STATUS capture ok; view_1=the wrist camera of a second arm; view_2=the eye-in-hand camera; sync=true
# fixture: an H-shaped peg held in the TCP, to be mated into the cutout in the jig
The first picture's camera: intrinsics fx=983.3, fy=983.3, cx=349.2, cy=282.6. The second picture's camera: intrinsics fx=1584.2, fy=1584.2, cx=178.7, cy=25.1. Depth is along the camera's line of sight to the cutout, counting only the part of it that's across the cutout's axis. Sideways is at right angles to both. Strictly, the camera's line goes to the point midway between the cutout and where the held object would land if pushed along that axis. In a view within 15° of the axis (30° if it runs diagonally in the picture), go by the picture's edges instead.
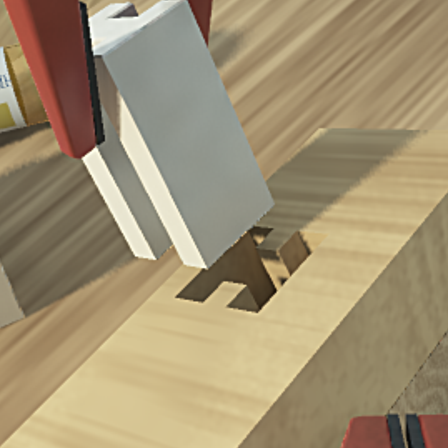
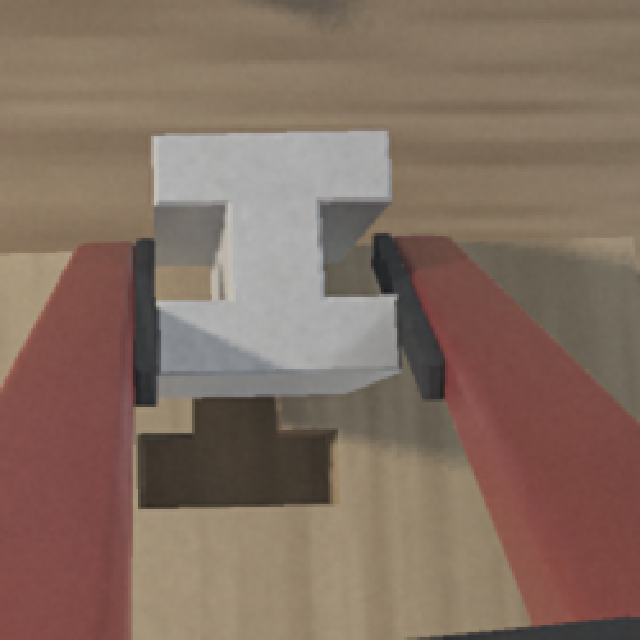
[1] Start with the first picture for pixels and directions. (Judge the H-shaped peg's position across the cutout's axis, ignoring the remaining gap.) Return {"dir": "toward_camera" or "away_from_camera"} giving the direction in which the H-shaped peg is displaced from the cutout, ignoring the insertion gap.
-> {"dir": "away_from_camera"}
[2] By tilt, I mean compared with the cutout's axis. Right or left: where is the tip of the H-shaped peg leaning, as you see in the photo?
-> left
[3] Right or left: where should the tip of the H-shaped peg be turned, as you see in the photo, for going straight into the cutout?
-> right
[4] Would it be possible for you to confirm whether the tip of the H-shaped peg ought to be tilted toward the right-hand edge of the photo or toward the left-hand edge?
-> It ought to be tilted toward the right-hand edge.
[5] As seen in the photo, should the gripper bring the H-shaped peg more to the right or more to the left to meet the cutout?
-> It should bring it more to the right.
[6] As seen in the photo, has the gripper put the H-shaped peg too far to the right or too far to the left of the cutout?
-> It has put it too far to the left.
